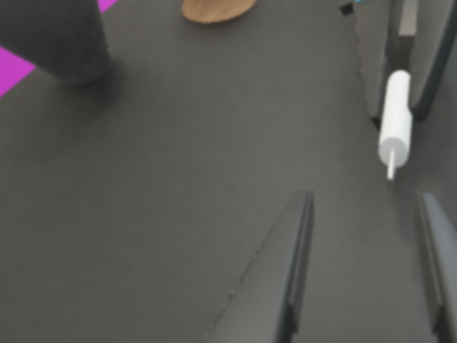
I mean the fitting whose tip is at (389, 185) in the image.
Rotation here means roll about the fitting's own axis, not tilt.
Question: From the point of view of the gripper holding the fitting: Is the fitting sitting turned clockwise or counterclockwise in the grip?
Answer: counterclockwise

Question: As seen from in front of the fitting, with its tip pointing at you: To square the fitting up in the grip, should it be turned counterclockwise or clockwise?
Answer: counterclockwise

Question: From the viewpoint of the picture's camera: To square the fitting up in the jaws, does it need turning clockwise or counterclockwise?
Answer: counterclockwise

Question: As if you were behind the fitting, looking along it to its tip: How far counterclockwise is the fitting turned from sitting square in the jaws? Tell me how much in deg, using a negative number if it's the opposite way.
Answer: 21.3
